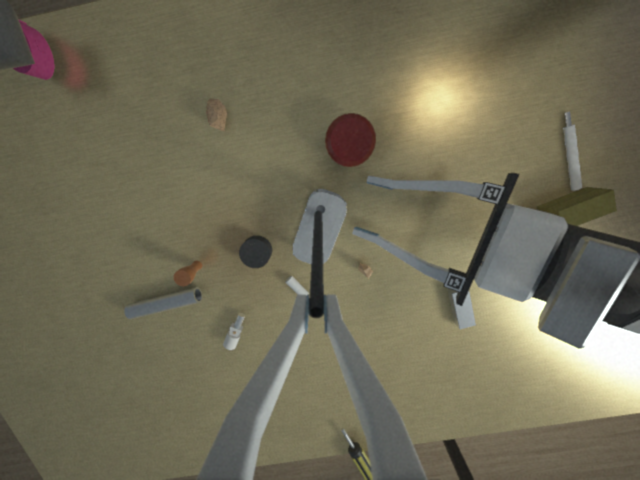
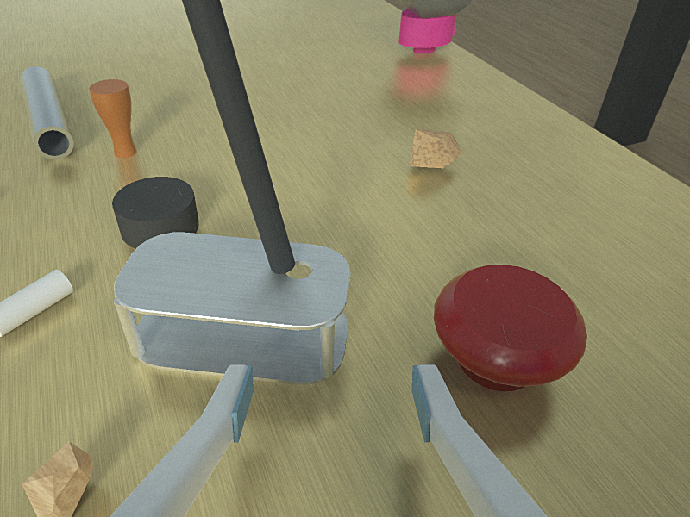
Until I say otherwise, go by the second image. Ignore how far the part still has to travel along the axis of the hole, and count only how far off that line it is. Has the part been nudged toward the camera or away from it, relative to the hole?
Away from it
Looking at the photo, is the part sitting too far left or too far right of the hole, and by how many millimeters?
Too far left, 5.8 mm
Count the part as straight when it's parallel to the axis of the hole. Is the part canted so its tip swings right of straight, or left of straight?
Right
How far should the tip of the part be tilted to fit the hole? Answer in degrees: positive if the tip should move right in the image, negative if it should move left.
-10°
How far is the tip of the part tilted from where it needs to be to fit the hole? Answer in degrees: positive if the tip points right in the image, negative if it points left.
+10°
